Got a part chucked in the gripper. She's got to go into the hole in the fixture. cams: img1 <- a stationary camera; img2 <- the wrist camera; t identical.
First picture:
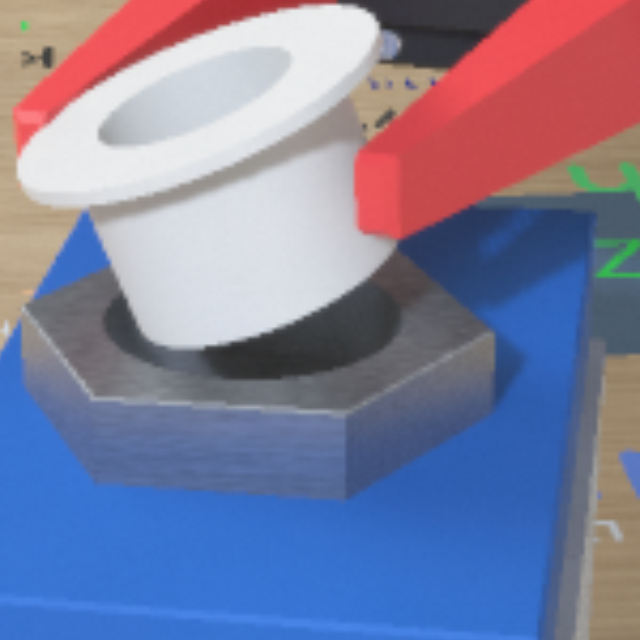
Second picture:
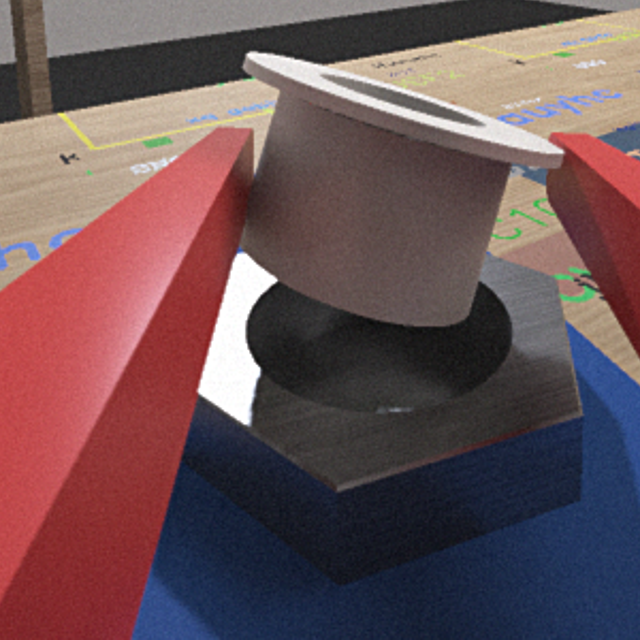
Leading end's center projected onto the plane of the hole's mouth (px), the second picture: x=354, y=311
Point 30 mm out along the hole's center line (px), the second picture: x=372, y=126
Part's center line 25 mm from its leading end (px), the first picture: x=197, y=104

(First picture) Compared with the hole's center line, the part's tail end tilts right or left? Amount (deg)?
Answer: Left, 21°
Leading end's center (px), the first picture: x=268, y=273
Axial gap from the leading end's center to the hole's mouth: 7.6 mm

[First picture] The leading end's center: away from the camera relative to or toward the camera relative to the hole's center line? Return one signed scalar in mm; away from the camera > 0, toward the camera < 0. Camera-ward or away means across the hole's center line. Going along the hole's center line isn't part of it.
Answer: -3.3

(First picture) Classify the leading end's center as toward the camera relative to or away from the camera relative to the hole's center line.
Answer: Toward
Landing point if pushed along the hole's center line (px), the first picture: x=268, y=327
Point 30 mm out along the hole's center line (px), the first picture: x=251, y=101
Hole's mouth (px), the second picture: x=377, y=318
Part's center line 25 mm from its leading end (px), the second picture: x=399, y=106
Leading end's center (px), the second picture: x=352, y=265
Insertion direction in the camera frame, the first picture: [0.04, 0.89, 0.45]
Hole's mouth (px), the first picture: x=252, y=317

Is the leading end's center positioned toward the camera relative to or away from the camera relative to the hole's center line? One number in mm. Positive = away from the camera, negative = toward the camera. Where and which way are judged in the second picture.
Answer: 1.9

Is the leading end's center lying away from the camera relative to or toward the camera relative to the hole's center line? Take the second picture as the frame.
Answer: Away
